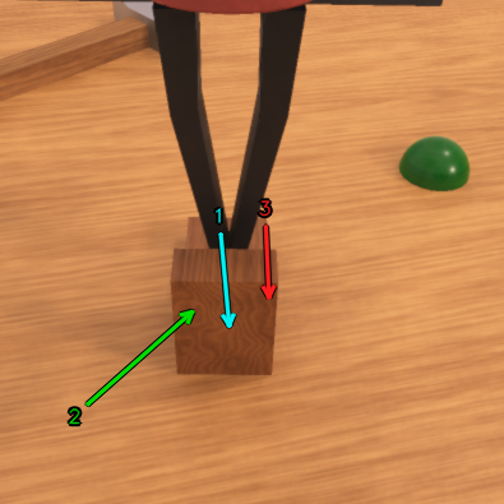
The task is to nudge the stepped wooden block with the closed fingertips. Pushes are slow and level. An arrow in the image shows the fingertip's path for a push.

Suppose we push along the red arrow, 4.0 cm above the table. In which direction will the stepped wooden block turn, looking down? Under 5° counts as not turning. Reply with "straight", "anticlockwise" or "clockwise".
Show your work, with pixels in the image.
The push goes from [265, 226] to [269, 297].
In the image, it goes mostly down.
The center of mass is at [225, 294]. Projected to the push's height, it's at [225, 246].
The push's line passes right of the center of mass.
Pushing down, right of the center of mass, turns it clockwise.
Answer: clockwise
